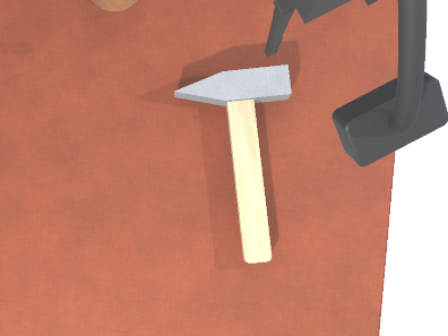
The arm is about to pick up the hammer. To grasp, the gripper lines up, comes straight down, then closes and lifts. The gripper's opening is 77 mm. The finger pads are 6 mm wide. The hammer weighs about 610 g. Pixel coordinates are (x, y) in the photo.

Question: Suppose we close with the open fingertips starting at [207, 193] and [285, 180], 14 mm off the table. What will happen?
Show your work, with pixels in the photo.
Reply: Way in: clear.
The fingers overlap it by 7 mm from their tips.
Width at the pads: 25 mm
Once gripped, the pads press on it about 5° from head-on.
Weight: about 610 g
Center of mass: [242, 95], 89 mm horizontally from the middle of where it's gripped
That's more twist than the pads can resist.
Answer: It swings in the fingers, since they grip too far from its center of mass.
